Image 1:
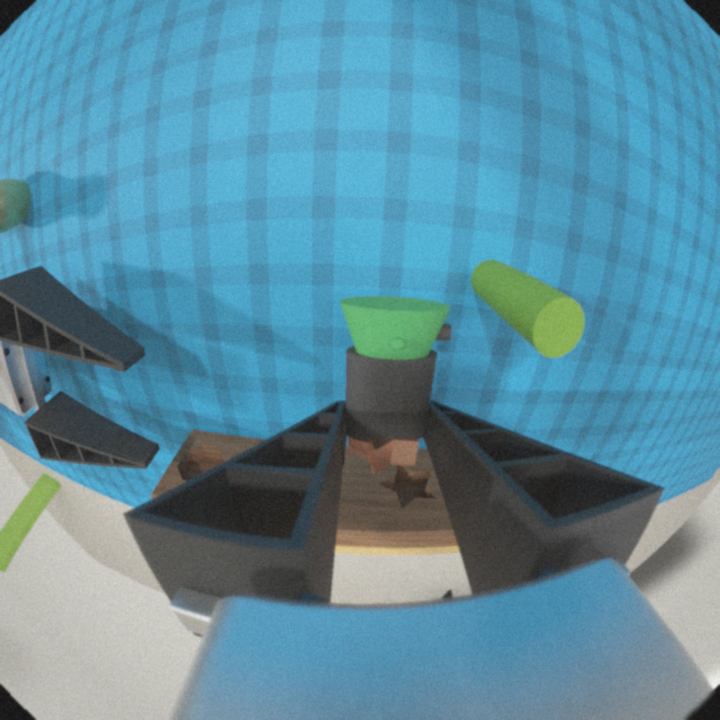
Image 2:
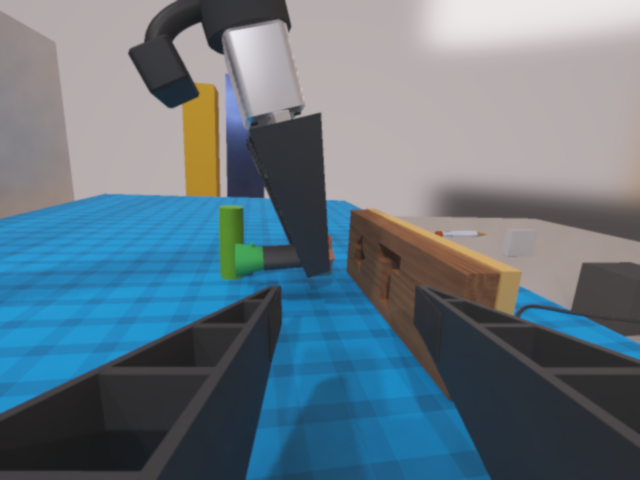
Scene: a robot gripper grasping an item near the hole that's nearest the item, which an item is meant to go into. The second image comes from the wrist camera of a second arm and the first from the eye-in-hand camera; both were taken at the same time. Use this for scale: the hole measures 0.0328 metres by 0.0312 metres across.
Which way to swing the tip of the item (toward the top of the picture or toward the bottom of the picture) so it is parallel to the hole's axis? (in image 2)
Down
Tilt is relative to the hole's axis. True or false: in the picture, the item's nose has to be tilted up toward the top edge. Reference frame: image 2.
False
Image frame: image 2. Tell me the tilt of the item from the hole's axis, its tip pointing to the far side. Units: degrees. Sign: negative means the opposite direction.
0
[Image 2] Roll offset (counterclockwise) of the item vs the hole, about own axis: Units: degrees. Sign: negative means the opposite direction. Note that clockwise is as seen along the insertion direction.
2
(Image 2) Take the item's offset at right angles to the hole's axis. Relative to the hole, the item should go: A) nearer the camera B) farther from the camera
B
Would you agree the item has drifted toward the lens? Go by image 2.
Yes
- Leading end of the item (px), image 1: (383,452)
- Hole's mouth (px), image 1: (409,484)
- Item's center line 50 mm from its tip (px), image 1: (392,352)
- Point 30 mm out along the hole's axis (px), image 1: (418,445)
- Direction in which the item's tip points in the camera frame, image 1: [-0.03, 0.91, 0.41]
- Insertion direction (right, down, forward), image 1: [-0.04, 0.88, 0.47]
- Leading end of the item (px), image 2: (330,253)
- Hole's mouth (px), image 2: (358,252)
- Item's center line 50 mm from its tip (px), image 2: (263,257)
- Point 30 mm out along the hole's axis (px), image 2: (323,252)
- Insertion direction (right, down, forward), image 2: [0.98, 0.00, 0.19]
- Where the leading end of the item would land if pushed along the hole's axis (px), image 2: (365,253)
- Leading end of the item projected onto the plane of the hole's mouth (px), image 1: (378,489)
